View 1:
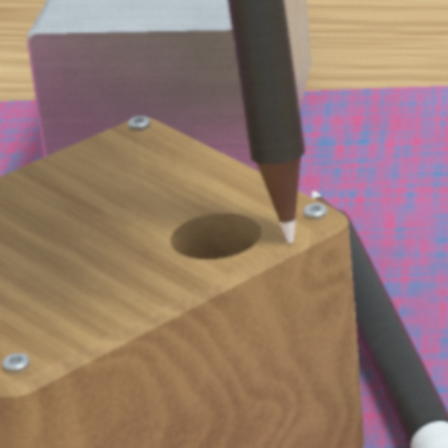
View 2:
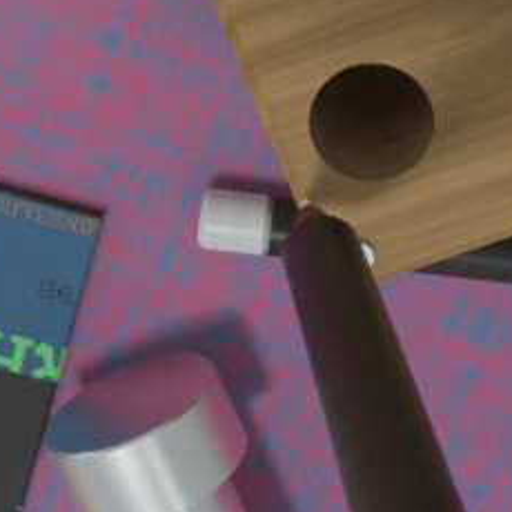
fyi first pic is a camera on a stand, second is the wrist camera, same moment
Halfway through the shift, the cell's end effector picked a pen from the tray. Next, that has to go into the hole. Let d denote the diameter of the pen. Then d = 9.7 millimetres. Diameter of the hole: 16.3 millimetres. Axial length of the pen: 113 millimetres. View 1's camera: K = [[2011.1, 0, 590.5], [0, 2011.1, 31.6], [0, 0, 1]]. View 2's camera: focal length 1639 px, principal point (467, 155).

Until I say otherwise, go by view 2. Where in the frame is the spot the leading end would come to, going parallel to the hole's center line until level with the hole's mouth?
(305, 202)
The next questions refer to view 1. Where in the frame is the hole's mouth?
(216, 235)
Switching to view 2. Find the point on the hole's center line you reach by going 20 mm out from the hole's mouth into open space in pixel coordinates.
(373, 177)
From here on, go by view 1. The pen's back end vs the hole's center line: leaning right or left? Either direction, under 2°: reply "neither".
Left
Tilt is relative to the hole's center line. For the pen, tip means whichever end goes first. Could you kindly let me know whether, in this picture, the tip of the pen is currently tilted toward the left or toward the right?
The tip is tilted toward the right.
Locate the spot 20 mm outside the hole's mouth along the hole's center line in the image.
(205, 138)
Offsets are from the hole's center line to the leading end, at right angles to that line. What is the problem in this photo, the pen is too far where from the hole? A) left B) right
B
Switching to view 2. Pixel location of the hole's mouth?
(371, 123)
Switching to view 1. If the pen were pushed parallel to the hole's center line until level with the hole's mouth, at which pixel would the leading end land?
(290, 242)
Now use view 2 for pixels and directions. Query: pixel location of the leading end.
(305, 203)
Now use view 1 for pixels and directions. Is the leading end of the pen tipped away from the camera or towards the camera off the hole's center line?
Towards
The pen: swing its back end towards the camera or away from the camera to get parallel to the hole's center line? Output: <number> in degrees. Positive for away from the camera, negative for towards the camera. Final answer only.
-8
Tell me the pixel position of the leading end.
(290, 241)
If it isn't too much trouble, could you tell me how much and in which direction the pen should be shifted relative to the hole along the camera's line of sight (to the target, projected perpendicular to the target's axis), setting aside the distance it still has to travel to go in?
5 mm away from the camera
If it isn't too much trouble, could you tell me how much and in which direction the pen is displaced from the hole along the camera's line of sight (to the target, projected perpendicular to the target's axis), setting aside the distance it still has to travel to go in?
5 mm toward the camera
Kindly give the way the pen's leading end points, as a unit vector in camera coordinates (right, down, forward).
[0.08, 0.95, 0.31]
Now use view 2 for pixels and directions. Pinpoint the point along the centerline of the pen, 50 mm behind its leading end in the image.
(362, 375)
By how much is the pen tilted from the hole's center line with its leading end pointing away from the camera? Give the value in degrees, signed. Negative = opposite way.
+1
